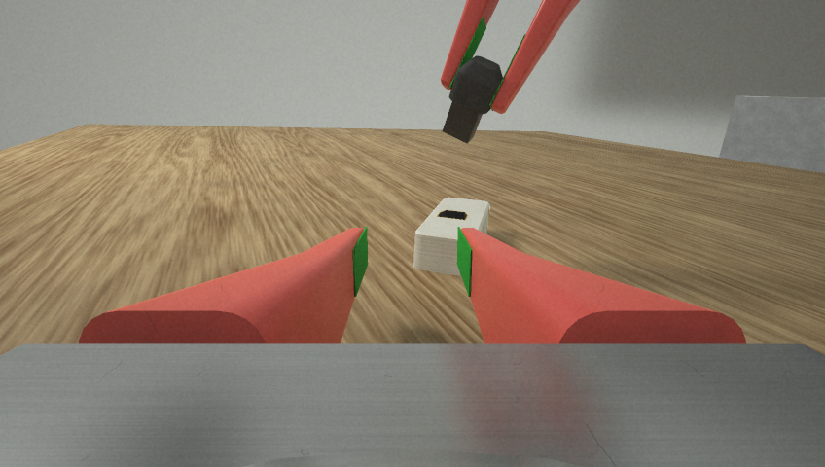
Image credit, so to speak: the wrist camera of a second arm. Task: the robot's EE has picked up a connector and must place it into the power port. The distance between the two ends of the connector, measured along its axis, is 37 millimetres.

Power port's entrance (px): [453, 214]
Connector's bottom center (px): [459, 132]
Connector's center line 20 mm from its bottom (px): [472, 97]
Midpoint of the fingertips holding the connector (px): [471, 99]
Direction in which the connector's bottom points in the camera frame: [-0.25, 0.71, 0.66]
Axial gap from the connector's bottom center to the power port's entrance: 0.0451 m
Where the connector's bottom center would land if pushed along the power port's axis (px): [452, 215]

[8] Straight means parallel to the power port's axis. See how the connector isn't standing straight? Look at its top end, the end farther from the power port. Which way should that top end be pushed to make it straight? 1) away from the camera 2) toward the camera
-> 1

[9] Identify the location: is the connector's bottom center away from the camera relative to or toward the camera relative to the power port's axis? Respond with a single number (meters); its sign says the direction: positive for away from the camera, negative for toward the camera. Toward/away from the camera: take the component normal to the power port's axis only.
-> -0.0020

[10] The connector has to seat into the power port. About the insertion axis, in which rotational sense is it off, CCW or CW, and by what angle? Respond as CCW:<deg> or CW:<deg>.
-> CW:8

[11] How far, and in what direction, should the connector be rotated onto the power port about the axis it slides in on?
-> 8 degrees counterclockwise
